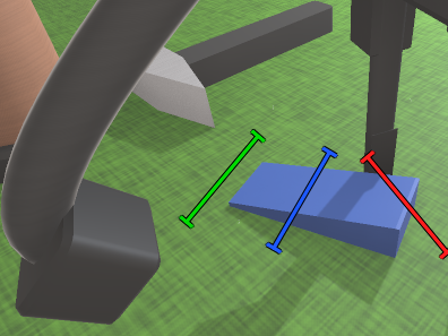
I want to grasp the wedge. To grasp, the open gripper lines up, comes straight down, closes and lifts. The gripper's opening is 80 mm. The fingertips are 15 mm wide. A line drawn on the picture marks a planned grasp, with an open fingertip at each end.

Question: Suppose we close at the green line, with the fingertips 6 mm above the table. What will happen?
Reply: The fingers miss it, and close on air.
